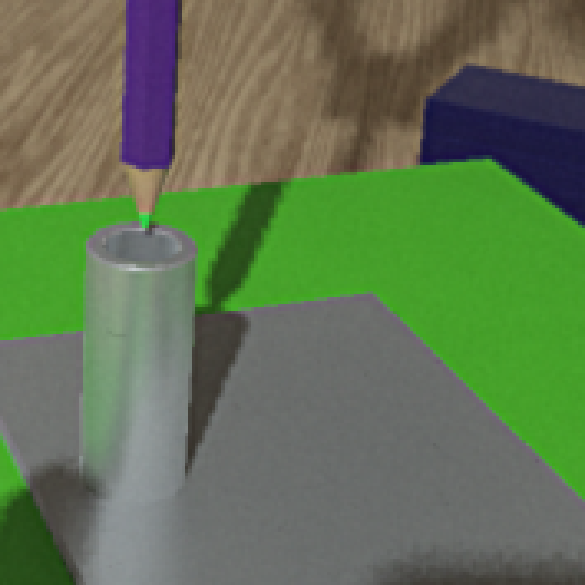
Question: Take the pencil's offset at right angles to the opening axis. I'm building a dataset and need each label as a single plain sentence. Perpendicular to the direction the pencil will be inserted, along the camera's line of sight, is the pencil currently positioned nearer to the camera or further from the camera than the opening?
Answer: It is positioned further from the camera.
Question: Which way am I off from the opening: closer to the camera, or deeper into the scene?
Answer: Deeper into the scene.
